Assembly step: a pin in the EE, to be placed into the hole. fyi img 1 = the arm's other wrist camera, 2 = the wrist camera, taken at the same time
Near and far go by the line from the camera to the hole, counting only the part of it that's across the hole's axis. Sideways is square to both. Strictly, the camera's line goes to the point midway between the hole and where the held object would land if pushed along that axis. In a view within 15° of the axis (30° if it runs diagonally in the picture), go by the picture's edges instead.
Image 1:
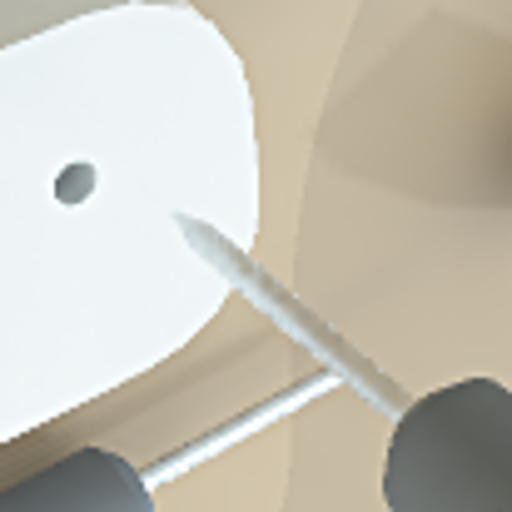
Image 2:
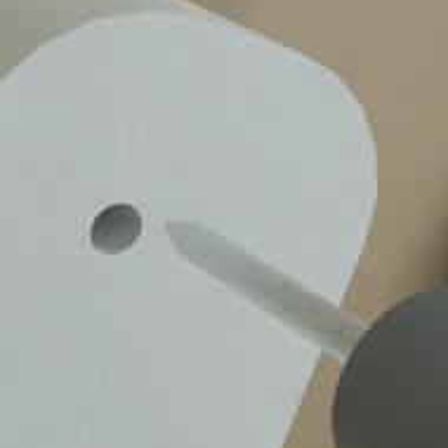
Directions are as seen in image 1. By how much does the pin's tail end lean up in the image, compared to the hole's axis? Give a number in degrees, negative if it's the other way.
+2

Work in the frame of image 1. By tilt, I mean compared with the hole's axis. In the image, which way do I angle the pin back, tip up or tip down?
Tip up

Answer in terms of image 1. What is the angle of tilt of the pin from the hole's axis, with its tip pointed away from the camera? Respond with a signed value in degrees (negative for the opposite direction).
+1

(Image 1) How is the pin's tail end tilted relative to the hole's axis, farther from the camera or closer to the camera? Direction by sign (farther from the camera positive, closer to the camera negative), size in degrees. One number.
-1
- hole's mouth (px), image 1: (75, 183)
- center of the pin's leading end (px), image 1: (172, 212)
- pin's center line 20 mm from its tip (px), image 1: (353, 368)
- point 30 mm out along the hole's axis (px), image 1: (333, 428)
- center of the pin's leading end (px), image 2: (167, 223)
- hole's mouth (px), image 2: (116, 228)
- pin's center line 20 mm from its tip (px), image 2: (328, 326)
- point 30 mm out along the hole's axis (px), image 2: (356, 397)
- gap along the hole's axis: 8.3 mm
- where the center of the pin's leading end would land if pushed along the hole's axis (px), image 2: (109, 185)
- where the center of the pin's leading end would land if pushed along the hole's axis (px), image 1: (104, 148)
